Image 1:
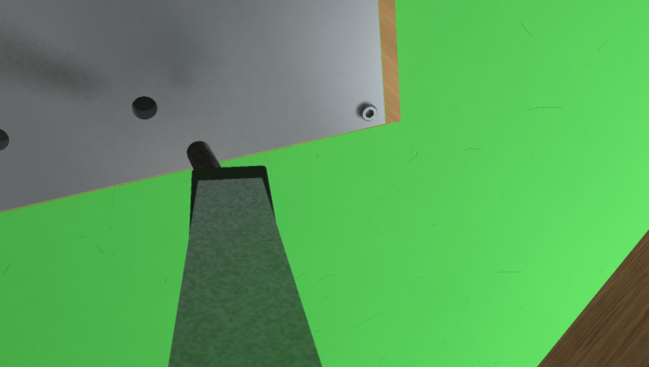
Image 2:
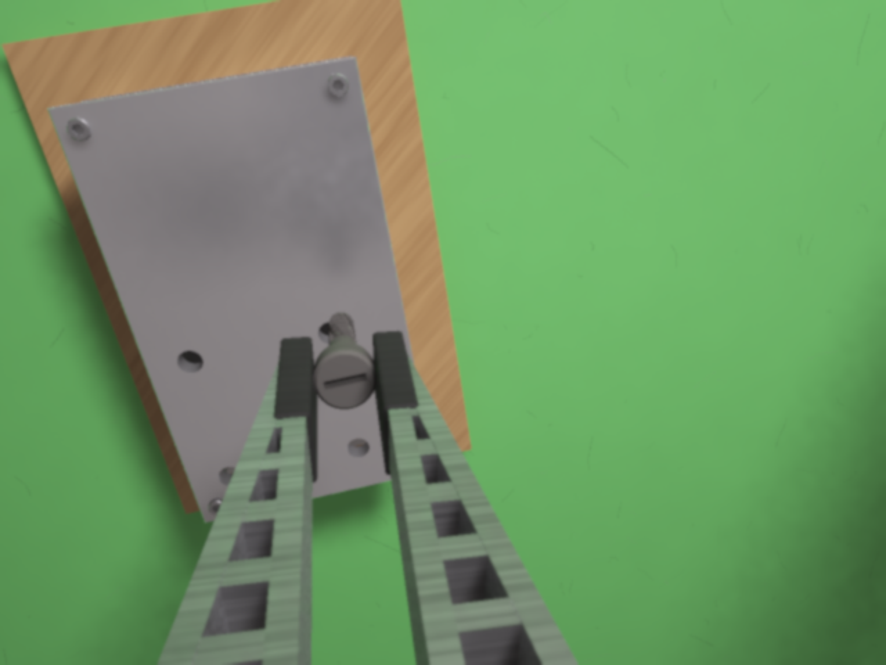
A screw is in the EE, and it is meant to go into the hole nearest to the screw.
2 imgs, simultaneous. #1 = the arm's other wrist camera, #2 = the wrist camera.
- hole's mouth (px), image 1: [144, 108]
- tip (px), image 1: [198, 151]
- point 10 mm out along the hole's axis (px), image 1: [145, 122]
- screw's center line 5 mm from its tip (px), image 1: [203, 160]
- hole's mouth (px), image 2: [330, 333]
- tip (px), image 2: [341, 323]
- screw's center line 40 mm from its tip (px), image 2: [345, 380]
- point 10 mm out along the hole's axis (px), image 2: [330, 347]
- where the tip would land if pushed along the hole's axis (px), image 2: [339, 292]
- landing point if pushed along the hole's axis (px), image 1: [189, 115]
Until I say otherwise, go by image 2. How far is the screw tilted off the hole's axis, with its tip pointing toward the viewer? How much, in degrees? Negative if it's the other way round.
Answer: -7.3
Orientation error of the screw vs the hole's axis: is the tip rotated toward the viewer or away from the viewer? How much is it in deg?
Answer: away, 7.3°
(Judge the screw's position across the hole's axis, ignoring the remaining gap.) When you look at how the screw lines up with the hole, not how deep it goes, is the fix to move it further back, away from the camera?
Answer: Yes
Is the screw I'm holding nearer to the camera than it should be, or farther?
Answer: It's nearer than it should be.
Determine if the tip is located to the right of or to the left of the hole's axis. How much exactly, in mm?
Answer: right, 2.9 mm
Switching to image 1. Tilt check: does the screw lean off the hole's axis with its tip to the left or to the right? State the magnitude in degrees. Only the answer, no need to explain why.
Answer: left, 7.3°
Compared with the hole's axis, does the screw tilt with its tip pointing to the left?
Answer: yes
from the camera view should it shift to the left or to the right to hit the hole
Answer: to the left
